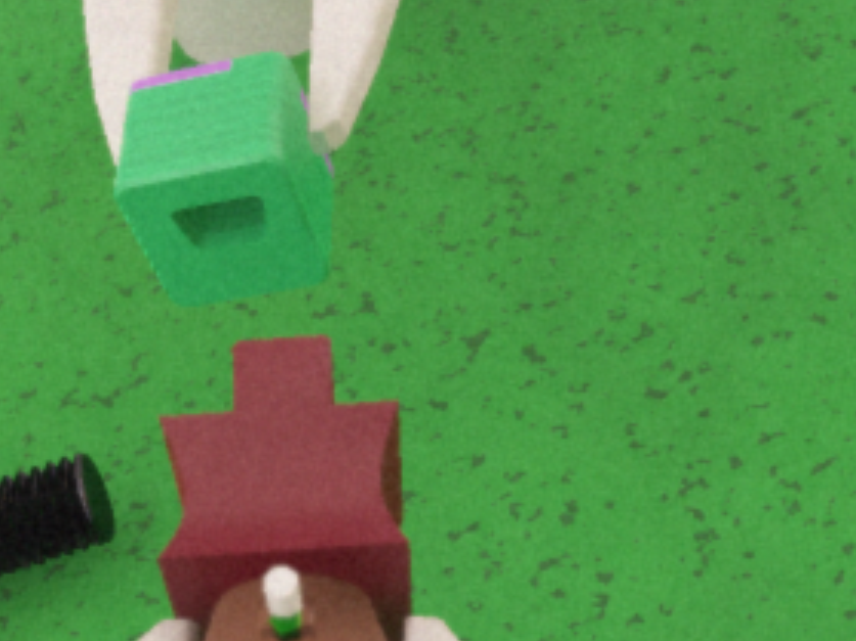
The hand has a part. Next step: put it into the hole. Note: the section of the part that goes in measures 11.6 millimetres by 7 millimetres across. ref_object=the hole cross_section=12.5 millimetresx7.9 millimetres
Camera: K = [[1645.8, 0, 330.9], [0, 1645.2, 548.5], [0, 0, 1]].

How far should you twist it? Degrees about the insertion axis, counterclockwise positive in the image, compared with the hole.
+13

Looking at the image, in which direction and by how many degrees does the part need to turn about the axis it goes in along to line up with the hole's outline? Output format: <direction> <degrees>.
counterclockwise 13

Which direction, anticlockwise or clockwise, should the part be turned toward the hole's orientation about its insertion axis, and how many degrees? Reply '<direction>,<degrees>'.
anticlockwise,13

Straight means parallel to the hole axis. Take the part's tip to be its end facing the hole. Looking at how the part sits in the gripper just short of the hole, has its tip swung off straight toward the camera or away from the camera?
Its tip has swung 3° toward the camera.

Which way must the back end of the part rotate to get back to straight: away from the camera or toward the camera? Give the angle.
Toward the camera, 3°

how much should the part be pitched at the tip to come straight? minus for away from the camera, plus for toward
-3°

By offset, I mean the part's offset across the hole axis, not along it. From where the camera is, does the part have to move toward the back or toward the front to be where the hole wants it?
back

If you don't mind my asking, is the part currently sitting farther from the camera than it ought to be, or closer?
closer

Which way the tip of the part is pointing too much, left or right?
It points too much to the left.

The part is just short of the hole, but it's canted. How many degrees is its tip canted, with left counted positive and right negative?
+4°

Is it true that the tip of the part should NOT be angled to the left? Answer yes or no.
yes

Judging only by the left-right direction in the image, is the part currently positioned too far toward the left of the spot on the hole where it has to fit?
No

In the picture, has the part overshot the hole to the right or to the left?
It has overshot to the right.
